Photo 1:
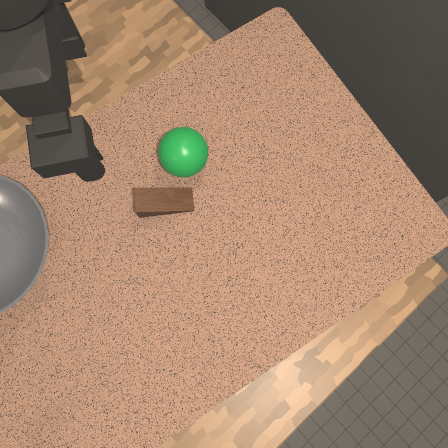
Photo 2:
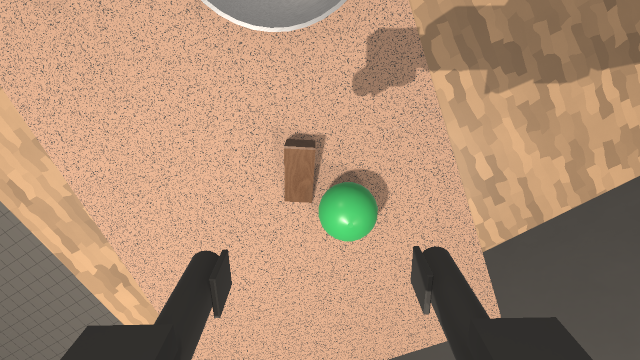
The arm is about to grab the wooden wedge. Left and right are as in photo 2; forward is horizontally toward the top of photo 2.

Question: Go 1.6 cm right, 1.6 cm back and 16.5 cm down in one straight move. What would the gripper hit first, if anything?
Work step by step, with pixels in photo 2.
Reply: Path of the gripper's tip: (321, 265) to (338, 170)
Height above the table: 19.8 cm to 3.3 cm
Nothing is in the way.
Answer: Nothing
